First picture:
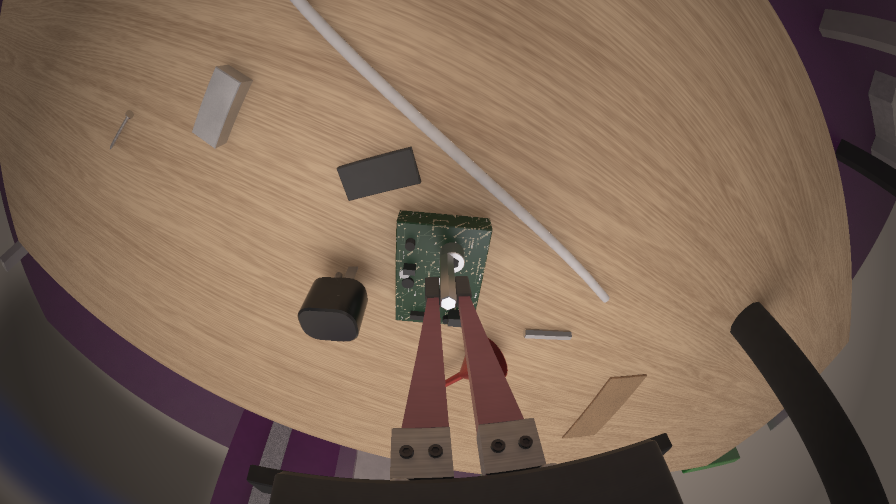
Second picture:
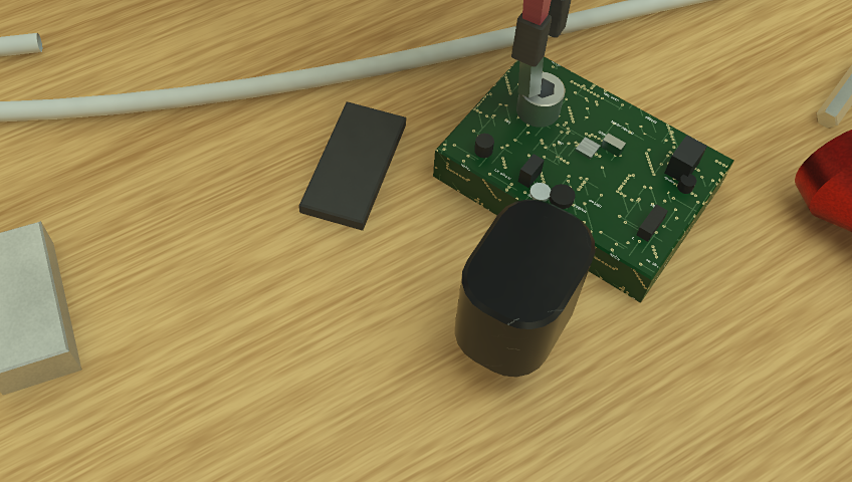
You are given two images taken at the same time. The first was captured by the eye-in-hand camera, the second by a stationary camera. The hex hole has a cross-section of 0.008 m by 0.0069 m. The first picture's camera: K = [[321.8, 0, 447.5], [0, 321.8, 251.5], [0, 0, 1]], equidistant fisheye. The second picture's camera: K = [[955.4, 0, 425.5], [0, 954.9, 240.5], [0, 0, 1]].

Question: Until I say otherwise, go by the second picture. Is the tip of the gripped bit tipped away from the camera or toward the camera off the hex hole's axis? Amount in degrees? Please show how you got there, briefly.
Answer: If it were straight, the gripped bit would be seen about 41° from end-on
It's seen about 45° from end-on
Its rear end leans 45 - 41 = 4° away from the camera, so its tip points toward the camera
=> 4° toward

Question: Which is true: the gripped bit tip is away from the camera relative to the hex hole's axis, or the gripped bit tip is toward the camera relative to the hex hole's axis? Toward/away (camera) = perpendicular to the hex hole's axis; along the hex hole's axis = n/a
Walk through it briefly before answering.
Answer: The second picture: tip at (529, 89), hex hole at (542, 88)
The first picture: tip at (446, 258), hex hole at (452, 263)
Let g be the gap along the axis, d the offset away from the second picture's camera, and s the offset to the right in the second picture
s ≈ -3.9 mm
In the second picture it looks -1.2 mm out along the axis: 0.66 g + 0.75 d + 0.01 s = -1.2
In the first picture it looks -3.0 mm across the axis (right is positive): 0.96 d + 0.28 s = -3.0
Solving: g = 0.5 mm, d = -2.0 mm
=> toward

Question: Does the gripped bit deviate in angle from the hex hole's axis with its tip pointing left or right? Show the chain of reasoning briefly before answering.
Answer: Tip at (529, 89)
10 mm back along its center line: (531, 65)
If it were straight, that would be at (533, 67)
The difference has a component of 2.9 px left
At about 3.44 px/mm, that's 2.9 / 3.44 = 0.8 mm
Its rear end leans asin(0.8 / 10) = 5° that way, so its tip points right
=> right

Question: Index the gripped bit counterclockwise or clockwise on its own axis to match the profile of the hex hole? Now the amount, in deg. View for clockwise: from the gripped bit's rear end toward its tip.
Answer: 0°

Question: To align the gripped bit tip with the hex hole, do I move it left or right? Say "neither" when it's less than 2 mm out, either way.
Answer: right

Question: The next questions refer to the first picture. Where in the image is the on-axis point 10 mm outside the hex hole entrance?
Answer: (452, 274)

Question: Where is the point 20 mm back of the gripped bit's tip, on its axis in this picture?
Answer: (447, 279)

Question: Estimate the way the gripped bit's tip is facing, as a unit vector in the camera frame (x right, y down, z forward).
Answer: [-0.02, -0.46, 0.89]

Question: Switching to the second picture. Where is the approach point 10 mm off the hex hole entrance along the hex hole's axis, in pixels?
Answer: (547, 65)

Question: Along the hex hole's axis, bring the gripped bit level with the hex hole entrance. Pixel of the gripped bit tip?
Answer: (529, 90)

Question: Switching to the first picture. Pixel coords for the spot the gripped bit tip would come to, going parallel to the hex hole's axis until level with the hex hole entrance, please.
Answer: (446, 258)
